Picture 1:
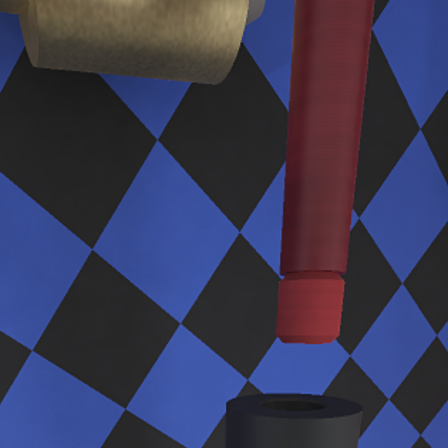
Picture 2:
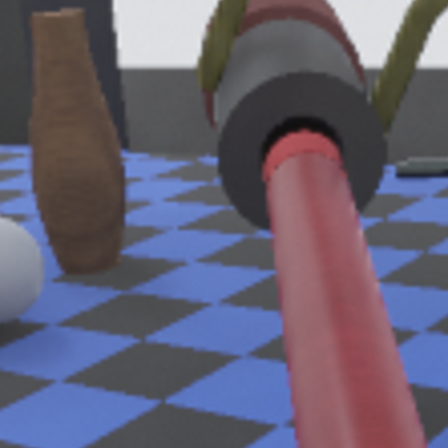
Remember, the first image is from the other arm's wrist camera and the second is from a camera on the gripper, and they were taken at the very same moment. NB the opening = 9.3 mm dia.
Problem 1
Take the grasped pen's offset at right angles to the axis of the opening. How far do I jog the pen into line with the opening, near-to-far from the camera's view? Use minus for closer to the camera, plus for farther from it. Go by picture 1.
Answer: +0.8 mm
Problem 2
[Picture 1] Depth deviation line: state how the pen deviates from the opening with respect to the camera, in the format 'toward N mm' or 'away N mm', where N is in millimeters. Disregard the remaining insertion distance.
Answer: toward 0.8 mm
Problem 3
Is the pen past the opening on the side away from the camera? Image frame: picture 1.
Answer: No
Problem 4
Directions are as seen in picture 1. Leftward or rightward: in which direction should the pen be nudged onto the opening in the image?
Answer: Leftward
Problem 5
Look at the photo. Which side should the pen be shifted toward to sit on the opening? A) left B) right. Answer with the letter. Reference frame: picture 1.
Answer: A
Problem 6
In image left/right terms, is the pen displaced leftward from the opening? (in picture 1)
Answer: No
